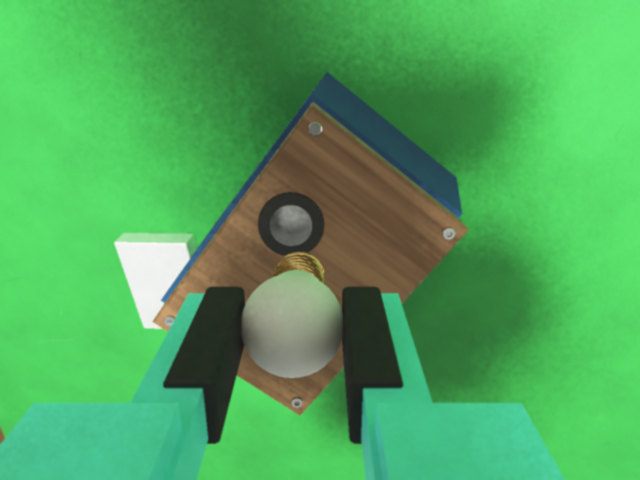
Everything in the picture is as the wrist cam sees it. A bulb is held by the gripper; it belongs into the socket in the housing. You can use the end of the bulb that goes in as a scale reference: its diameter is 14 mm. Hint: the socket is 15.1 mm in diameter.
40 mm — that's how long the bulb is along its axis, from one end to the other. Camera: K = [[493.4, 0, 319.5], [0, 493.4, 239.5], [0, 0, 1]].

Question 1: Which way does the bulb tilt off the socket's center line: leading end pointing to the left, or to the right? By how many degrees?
Right, 1°
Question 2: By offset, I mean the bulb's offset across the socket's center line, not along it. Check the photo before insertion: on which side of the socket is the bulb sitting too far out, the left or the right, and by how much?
The right, 4.8 mm
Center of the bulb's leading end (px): (299, 274)
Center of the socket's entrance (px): (291, 225)
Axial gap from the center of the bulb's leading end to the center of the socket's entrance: 43.5 mm
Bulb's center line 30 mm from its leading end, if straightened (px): (294, 328)
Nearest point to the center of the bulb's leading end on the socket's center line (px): (282, 272)
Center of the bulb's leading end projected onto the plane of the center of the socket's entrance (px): (304, 227)
